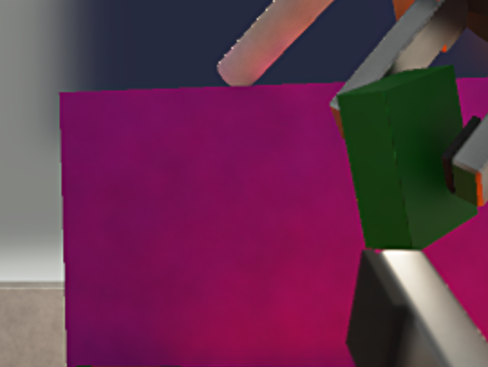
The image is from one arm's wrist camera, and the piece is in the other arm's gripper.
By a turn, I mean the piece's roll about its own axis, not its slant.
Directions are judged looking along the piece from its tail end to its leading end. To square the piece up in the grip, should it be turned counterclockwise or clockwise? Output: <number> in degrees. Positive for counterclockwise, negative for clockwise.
27
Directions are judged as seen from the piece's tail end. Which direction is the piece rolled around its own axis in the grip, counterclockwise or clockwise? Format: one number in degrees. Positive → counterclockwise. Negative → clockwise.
-27
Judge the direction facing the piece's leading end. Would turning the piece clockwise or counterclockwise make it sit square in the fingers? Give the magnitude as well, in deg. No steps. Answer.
clockwise, 27°
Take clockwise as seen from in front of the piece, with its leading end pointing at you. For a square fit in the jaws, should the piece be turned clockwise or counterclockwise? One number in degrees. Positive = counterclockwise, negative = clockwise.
-27
